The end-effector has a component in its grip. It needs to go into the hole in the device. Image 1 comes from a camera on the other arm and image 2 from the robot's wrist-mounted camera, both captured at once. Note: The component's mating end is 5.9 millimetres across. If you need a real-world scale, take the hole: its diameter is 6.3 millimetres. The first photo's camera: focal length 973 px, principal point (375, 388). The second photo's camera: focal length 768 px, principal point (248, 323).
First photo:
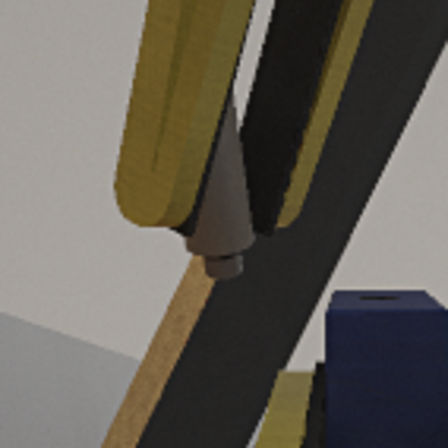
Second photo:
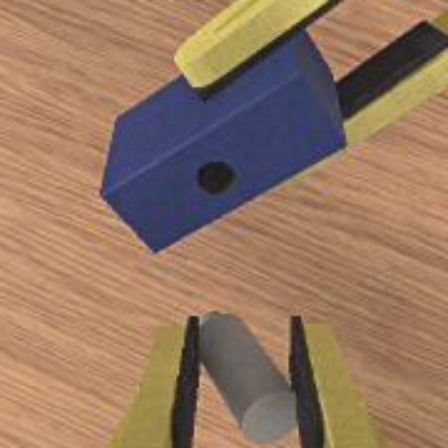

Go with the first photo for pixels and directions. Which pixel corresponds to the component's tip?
(224, 272)
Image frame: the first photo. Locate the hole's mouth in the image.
(379, 297)
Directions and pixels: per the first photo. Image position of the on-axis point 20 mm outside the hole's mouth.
(378, 153)
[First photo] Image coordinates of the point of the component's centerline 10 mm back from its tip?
(215, 213)
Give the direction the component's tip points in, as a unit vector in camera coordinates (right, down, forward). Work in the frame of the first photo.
[0.06, 0.85, 0.53]
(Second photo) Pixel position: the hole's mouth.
(216, 178)
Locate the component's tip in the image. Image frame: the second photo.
(211, 323)
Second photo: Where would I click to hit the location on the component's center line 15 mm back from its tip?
(239, 367)
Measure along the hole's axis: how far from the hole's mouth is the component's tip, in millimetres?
3.1 mm
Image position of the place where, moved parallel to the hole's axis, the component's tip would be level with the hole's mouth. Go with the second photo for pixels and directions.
(211, 312)
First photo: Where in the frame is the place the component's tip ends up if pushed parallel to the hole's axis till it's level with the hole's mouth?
(224, 291)
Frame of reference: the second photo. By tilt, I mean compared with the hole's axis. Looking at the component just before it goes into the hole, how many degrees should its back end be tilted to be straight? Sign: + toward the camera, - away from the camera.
-11°
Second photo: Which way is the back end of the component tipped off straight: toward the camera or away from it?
The back end is tipped toward the camera.
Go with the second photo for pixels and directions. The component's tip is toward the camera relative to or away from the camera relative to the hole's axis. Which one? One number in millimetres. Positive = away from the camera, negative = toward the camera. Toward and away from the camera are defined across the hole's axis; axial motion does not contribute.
30.4
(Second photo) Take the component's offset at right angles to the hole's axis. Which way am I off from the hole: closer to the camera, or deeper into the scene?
Deeper into the scene.
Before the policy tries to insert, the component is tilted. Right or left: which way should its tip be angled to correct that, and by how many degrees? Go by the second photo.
Right, 20 degrees
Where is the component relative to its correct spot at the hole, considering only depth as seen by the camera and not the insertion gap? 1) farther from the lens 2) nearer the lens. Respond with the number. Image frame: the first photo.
1
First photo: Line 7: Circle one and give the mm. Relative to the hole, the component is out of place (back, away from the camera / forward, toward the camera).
Back, away from the camera, 19.6 mm
